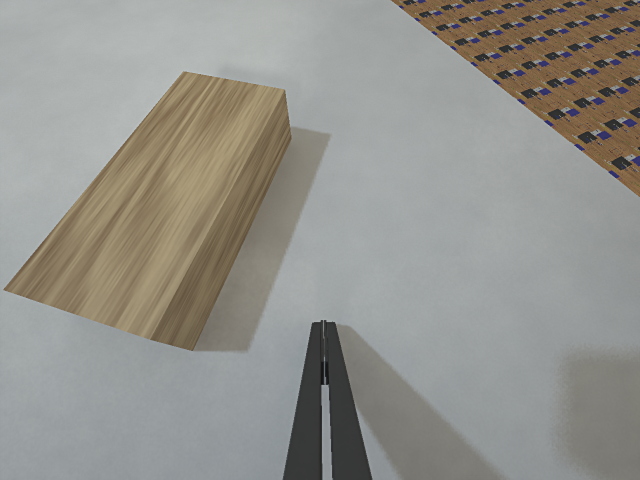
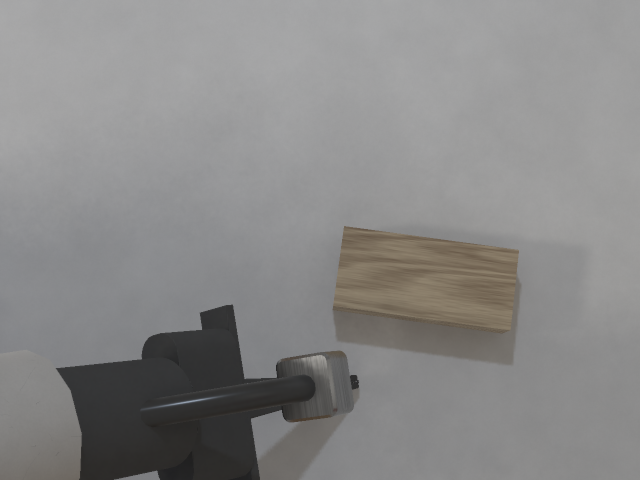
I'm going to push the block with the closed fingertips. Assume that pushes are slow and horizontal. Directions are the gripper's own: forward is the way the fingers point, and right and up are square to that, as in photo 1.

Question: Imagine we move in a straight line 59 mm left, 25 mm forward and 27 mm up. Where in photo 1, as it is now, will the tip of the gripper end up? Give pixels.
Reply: [183, 243]

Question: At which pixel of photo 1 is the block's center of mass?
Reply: [187, 193]

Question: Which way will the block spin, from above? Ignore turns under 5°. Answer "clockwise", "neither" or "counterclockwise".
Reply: clockwise

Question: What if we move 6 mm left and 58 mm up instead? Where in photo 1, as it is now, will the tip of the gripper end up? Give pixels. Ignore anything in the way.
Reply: [300, 165]

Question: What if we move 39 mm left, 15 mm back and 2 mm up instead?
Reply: [200, 354]
